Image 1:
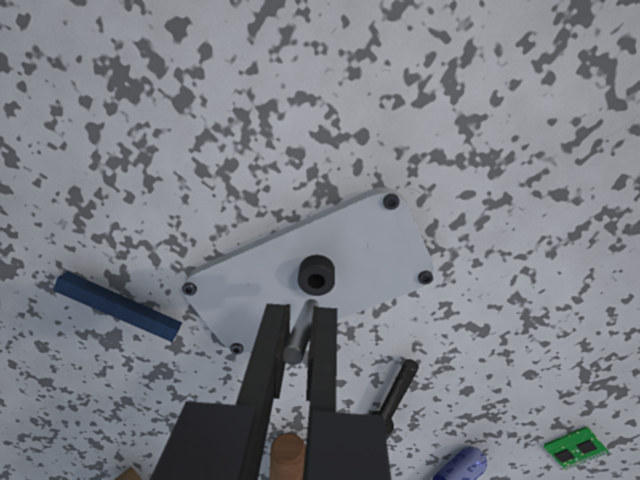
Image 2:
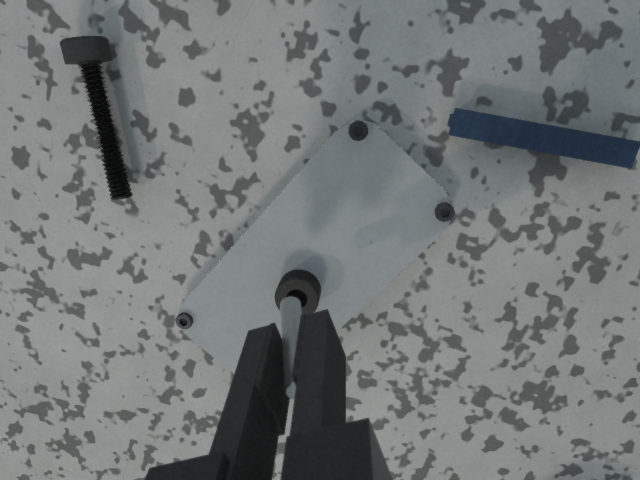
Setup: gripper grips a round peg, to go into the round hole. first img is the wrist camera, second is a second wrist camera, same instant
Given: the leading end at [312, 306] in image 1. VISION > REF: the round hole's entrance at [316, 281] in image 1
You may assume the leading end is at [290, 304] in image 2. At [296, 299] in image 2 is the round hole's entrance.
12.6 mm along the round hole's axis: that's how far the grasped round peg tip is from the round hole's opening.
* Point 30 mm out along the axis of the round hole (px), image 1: [313, 328]
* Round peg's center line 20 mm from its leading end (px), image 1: [302, 329]
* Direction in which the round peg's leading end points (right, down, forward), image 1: [0.15, -0.25, 0.96]
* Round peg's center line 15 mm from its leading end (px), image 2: [292, 333]
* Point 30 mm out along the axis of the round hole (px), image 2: [282, 341]
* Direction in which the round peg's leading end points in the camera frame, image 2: [-0.11, -0.49, 0.87]
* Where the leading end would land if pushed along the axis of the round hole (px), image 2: [295, 288]
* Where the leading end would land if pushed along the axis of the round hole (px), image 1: [313, 288]
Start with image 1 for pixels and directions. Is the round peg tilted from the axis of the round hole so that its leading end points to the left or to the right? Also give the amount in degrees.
8° right
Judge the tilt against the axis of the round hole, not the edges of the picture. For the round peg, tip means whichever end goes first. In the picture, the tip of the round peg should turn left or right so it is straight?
left
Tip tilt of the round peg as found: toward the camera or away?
As found, the tip is tilted 14° away from the camera.
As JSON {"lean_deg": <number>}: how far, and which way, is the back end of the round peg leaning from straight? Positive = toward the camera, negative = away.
{"lean_deg": 14}
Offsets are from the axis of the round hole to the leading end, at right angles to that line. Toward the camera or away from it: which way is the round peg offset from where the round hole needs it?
Away
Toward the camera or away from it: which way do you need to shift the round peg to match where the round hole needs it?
Toward
